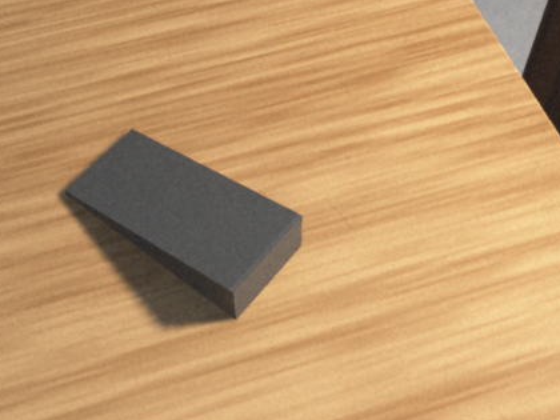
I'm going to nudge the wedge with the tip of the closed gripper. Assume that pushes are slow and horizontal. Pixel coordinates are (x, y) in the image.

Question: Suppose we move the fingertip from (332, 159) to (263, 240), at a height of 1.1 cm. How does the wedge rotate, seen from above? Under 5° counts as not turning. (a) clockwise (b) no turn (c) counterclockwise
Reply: a
